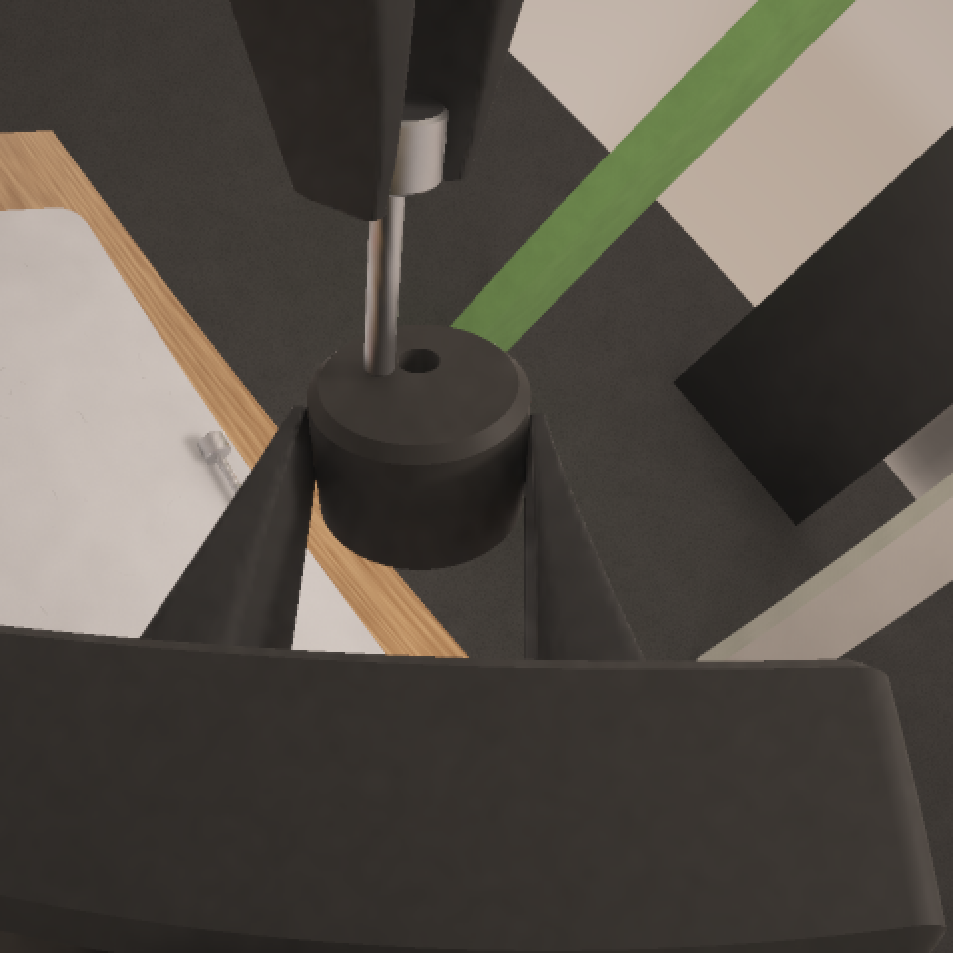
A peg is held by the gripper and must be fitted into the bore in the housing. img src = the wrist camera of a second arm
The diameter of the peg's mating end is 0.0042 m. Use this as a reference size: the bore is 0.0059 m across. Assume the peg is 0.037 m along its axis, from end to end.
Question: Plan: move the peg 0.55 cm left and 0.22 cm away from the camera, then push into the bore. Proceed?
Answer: No. That move goes the wrong way. Tilt the peg's rear end 4° left, pivoting on its tip. Move the peg 0.55 cm right and 0.22 cm away from the camera. Then push it straight in.

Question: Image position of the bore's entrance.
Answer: (418, 360)

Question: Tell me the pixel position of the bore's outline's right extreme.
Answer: (439, 359)

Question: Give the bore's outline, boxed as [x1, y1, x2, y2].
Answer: [397, 348, 439, 373]

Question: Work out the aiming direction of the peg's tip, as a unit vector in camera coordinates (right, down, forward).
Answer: [-0.12, 0.77, 0.63]

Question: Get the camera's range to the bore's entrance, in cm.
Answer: 12.8 cm

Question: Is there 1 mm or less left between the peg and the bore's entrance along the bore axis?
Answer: yes

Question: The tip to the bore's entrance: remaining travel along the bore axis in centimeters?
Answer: 0.03 cm

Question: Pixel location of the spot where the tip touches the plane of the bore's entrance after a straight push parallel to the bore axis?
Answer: (378, 371)

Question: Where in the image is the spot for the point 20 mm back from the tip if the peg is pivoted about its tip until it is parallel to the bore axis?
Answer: (372, 239)

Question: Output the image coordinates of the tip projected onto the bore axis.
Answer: (418, 358)
